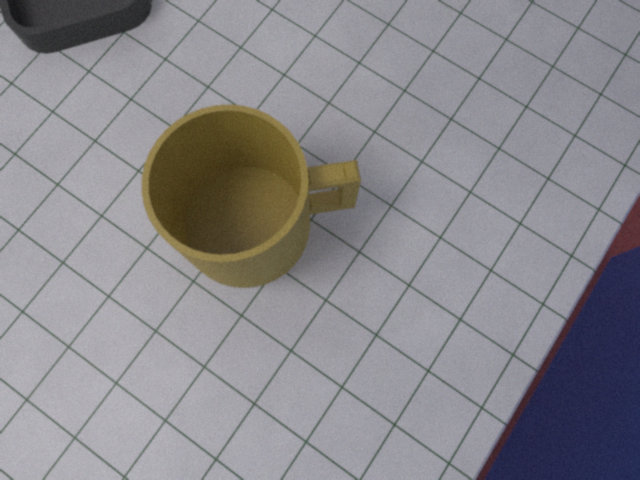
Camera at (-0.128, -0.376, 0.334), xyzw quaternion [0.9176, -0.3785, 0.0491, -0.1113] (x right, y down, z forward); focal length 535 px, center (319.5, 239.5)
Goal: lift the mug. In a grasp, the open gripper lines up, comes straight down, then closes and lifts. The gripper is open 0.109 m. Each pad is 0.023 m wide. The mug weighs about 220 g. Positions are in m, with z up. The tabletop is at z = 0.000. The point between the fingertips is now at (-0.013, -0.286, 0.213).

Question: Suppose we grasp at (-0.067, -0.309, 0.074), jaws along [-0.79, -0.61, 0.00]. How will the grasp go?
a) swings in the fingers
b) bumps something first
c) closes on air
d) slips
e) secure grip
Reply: d
